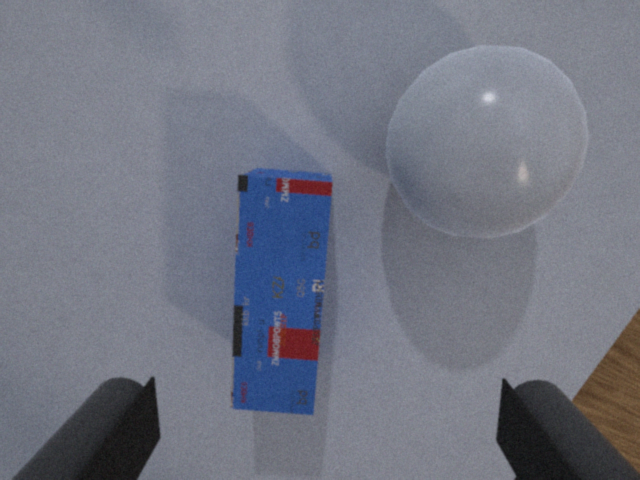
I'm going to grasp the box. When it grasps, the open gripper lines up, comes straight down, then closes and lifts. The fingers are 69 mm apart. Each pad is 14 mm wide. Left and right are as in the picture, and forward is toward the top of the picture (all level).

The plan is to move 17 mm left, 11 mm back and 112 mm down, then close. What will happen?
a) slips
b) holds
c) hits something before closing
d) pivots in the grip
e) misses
b

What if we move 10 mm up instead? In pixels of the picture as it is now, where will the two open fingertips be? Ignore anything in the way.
(135, 443) and (522, 446)
